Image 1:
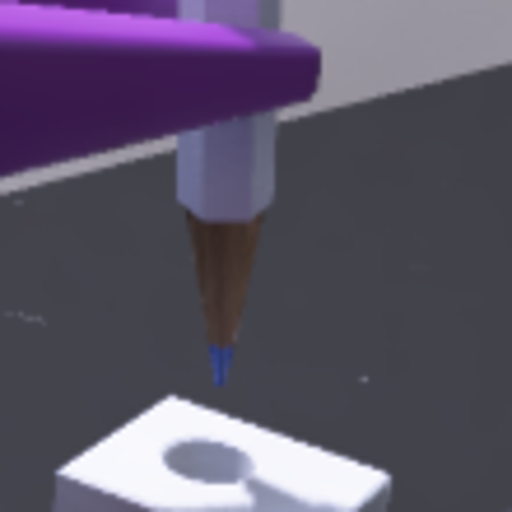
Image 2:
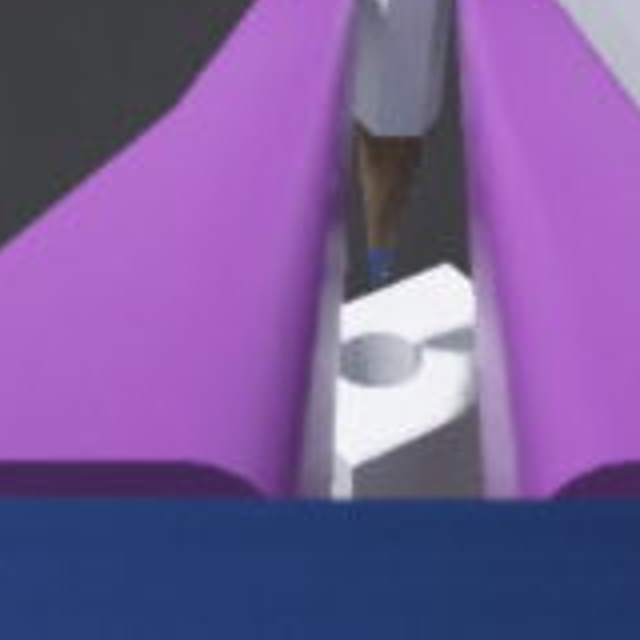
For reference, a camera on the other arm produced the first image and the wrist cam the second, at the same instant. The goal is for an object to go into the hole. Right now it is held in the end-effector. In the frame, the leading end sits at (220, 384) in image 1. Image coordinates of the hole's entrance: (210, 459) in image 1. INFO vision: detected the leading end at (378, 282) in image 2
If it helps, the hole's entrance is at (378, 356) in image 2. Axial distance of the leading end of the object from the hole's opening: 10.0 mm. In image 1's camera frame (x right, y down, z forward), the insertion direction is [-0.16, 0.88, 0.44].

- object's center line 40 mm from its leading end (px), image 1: (228, 68)
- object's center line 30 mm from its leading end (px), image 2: (398, 70)
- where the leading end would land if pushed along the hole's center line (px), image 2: (378, 355)
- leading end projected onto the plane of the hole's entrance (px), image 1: (210, 459)
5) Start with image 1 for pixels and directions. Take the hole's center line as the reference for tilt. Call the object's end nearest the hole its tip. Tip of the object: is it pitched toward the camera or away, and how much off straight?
Away, 8°
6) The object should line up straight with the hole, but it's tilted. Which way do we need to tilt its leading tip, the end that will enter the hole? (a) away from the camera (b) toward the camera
b
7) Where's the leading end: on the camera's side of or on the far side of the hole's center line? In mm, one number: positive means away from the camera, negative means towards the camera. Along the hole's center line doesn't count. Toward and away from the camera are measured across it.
0.0
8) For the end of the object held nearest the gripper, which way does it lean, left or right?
left
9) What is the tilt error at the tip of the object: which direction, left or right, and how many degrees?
Right, 5°
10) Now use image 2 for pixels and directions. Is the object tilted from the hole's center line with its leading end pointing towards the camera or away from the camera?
away
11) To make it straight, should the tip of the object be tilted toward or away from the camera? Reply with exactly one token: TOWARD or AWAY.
TOWARD
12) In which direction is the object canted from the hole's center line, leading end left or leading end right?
left
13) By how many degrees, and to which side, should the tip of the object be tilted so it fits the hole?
5° to the right
